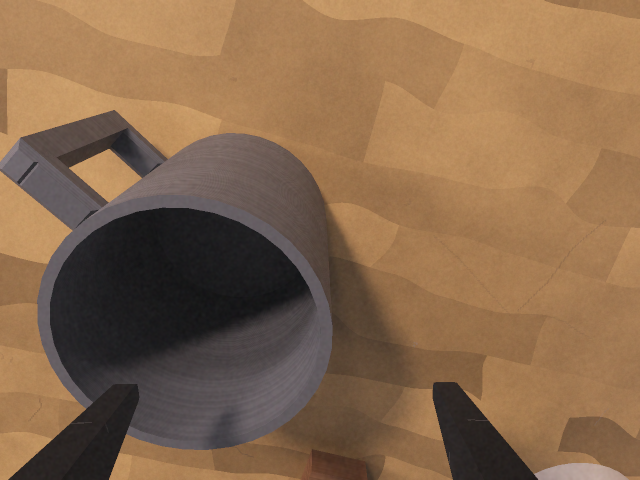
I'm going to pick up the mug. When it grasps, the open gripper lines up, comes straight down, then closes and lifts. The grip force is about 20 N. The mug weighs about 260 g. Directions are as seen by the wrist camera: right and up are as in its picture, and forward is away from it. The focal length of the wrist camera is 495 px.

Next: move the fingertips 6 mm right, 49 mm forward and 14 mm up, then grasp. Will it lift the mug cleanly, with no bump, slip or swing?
Yes

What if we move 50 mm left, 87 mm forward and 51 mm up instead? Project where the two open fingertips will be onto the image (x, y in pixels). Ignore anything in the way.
(95, 207) and (268, 206)

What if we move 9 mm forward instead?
(150, 380) and (425, 378)
